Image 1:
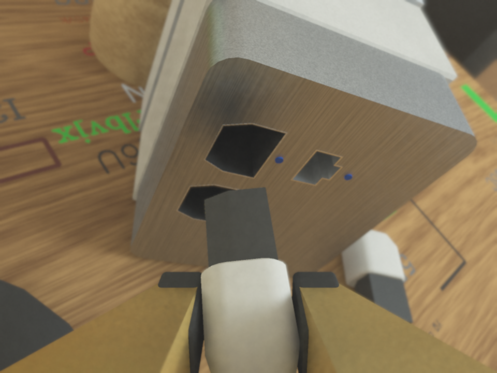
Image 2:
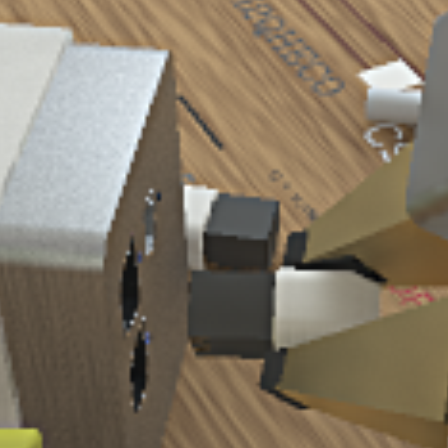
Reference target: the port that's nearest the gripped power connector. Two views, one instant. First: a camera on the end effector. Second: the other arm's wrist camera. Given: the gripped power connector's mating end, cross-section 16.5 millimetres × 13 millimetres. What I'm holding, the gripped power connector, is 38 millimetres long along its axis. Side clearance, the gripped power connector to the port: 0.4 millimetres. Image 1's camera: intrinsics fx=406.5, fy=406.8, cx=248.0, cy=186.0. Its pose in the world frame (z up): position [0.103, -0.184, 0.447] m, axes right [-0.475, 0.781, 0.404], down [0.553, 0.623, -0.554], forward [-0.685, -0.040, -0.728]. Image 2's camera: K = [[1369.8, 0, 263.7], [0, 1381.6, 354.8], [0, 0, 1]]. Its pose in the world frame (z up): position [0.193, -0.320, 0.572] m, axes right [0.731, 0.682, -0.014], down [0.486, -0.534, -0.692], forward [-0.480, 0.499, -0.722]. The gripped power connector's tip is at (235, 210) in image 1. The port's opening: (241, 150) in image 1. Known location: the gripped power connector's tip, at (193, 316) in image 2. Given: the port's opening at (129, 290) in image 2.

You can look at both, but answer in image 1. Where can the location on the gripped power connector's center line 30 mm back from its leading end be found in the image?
(251, 349)

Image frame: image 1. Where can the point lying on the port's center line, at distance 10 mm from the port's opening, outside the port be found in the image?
(244, 185)

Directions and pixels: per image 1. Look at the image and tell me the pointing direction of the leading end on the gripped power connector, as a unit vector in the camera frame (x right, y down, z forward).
[-0.12, -0.80, 0.59]

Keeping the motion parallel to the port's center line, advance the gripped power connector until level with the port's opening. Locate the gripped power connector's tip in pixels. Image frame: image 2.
(132, 311)

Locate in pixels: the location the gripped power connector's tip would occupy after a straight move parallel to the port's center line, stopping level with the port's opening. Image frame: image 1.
(233, 166)

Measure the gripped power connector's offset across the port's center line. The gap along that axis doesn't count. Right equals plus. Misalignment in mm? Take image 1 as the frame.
-2.2 mm

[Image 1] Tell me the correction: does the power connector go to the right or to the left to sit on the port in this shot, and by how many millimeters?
To the right, 2.2 millimeters

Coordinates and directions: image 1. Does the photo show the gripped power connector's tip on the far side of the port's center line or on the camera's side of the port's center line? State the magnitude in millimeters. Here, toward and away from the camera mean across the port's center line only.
far side, 5.8 mm

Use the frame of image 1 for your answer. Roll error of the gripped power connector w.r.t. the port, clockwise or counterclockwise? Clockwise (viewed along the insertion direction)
counterclockwise

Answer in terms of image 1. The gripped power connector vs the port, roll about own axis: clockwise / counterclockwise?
counterclockwise

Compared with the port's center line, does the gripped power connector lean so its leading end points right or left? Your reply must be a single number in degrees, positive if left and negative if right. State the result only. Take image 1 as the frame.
3

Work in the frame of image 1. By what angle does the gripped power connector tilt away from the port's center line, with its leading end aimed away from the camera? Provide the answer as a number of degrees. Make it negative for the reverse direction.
1
